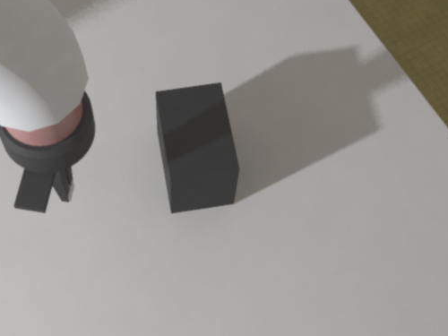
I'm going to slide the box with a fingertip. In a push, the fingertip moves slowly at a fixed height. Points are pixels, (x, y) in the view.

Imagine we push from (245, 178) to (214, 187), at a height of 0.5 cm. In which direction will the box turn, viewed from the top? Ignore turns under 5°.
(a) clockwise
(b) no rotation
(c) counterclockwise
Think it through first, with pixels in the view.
In the view, it goes mostly left.
The center of mass is at (195, 149). Projected to the push's height, it's at (194, 165).
The push's line passes below the center of mass.
Pushing left, below the center of mass, turns it clockwise.
Answer: a
